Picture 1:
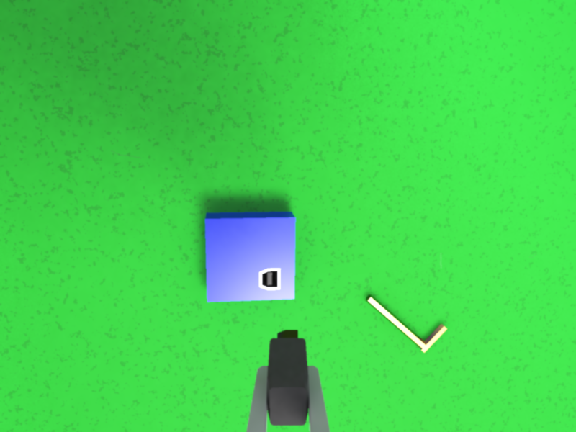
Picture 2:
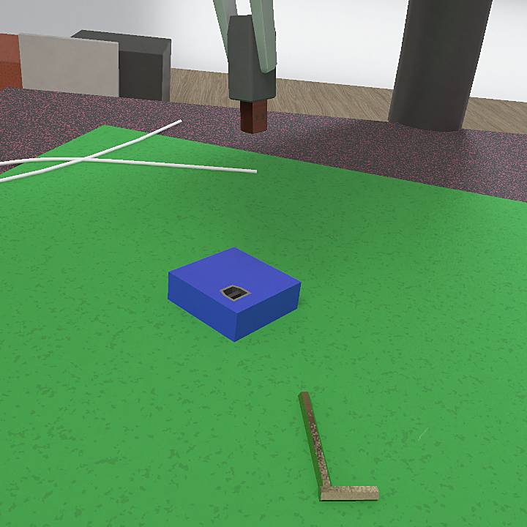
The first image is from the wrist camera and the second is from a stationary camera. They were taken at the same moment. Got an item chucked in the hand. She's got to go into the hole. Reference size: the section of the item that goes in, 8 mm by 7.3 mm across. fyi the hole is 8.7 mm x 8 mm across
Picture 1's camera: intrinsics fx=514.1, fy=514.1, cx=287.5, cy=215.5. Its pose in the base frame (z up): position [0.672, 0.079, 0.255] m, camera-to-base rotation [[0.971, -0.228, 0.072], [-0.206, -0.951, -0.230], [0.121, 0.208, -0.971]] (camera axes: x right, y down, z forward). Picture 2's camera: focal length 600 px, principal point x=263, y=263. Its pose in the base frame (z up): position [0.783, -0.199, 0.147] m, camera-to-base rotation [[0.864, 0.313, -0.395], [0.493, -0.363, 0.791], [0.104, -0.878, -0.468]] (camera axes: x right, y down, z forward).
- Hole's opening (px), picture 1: x=269, y=279
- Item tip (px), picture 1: x=287, y=339
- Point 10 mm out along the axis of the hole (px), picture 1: x=271, y=286
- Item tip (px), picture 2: x=252, y=131
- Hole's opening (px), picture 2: x=234, y=292
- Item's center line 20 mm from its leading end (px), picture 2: x=252, y=75
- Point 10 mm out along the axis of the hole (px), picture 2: x=236, y=272
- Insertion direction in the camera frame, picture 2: [-0.10, 0.88, 0.47]
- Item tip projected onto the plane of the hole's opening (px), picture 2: x=237, y=291
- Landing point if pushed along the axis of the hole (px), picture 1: x=270, y=276

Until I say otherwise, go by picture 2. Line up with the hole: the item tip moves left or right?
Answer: Left

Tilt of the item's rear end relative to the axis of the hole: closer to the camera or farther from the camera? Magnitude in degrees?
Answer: 3° farther

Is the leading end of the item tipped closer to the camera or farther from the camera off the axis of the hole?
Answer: Closer

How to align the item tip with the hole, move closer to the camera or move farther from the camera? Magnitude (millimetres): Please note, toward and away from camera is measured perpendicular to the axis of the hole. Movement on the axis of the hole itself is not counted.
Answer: 0.9 mm closer

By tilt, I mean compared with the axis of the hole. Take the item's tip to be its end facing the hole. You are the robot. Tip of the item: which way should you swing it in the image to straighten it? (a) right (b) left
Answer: b

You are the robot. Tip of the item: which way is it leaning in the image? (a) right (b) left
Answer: a

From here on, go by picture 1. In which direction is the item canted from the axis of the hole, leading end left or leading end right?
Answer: Right

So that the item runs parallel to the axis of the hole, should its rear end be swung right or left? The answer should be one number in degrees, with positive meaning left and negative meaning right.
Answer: -7

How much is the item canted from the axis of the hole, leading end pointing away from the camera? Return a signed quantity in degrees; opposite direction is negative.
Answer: 0

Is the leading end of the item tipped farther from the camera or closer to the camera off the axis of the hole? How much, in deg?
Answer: 0°
